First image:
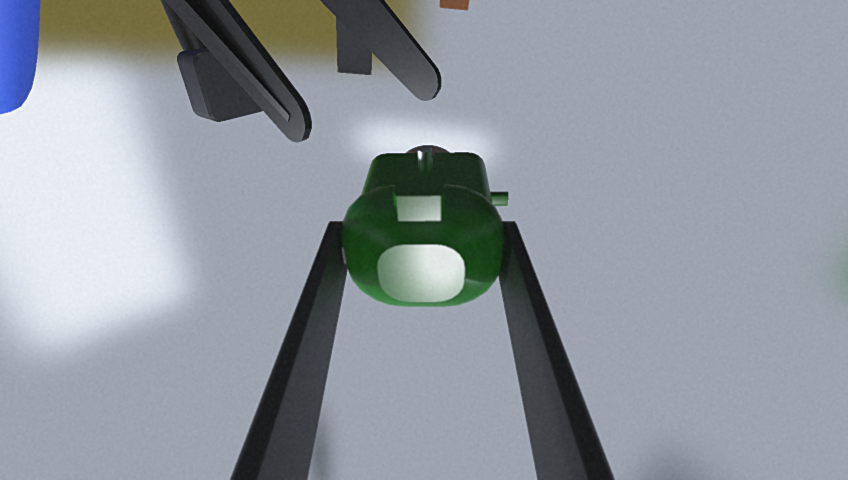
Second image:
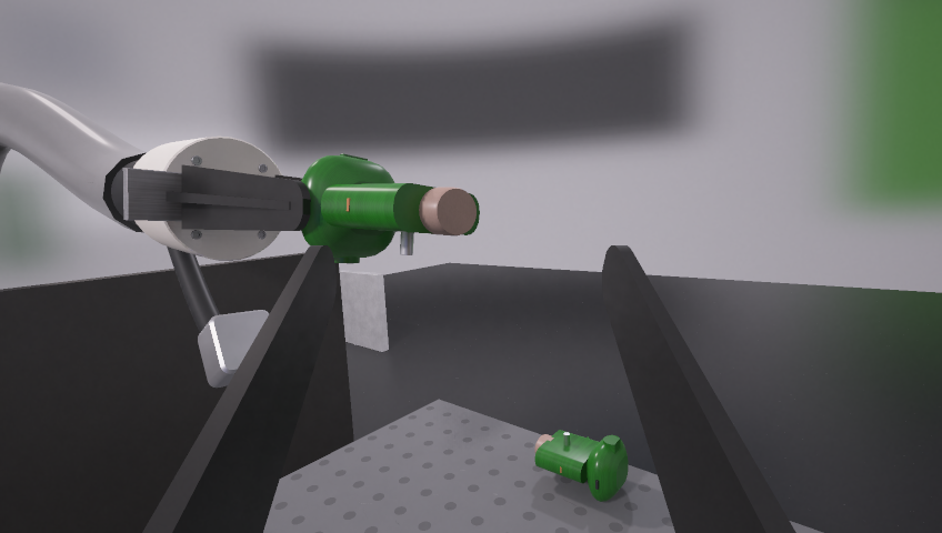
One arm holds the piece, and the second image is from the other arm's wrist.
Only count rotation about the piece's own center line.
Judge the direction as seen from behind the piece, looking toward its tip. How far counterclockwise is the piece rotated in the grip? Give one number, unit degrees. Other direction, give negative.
2

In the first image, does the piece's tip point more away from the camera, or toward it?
Away

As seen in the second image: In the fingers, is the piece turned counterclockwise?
No

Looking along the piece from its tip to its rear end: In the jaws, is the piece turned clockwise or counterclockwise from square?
Clockwise

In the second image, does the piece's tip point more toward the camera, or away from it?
Toward
